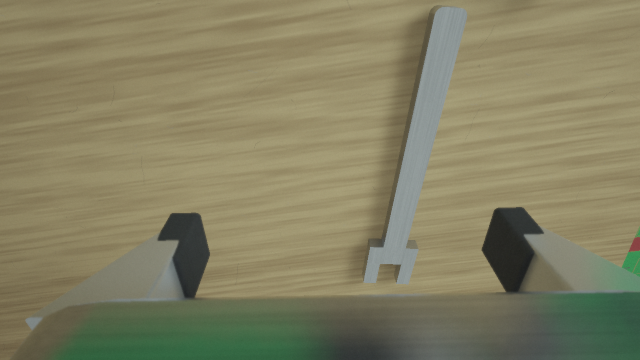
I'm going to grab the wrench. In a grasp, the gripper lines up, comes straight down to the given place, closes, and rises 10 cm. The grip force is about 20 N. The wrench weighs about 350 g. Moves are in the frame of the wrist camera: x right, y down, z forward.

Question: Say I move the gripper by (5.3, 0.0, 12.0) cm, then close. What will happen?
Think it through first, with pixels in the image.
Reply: Open fingertips: (336, 208) and (478, 205)
Their height above the table: 1.7 cm
Way in: clear.
Between the pads: nothing. They close 0.6 cm short of it.
Answer: The fingers miss it, and close on air.

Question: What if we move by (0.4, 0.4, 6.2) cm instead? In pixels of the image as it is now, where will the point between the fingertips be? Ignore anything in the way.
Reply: (344, 221)

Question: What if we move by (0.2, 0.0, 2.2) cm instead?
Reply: (348, 224)

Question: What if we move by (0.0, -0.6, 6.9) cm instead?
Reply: (337, 203)

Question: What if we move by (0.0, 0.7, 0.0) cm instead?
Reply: (346, 251)
